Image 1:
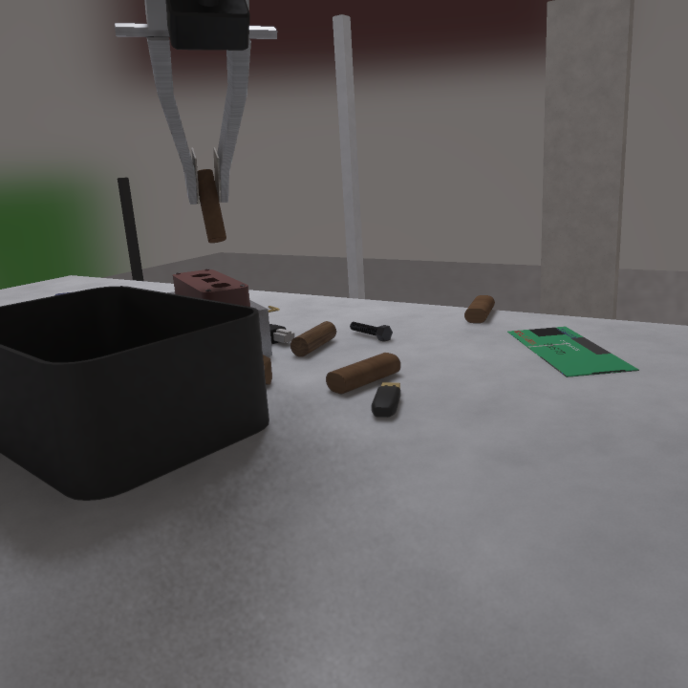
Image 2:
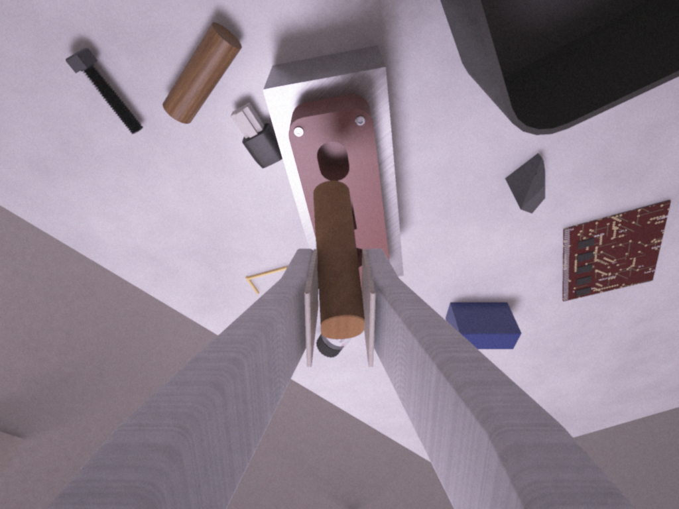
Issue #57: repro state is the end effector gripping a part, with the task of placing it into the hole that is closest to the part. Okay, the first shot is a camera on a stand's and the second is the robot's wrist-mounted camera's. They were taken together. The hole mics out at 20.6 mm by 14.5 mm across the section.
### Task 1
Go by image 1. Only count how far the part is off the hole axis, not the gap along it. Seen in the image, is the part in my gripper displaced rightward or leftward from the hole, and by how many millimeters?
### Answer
Rightward, 1.4 mm

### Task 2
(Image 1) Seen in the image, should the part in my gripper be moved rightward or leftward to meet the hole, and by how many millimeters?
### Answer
Leftward, 1.4 mm

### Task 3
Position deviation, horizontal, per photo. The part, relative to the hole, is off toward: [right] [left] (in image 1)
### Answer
Right

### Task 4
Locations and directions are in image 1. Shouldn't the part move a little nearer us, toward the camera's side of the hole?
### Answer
No

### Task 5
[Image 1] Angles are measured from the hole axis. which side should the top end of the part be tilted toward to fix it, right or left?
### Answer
right

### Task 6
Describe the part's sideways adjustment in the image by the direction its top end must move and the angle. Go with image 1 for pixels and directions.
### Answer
Right, 5°

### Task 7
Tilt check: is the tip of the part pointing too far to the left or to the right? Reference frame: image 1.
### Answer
right

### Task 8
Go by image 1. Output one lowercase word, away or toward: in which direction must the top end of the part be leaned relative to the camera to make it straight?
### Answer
toward
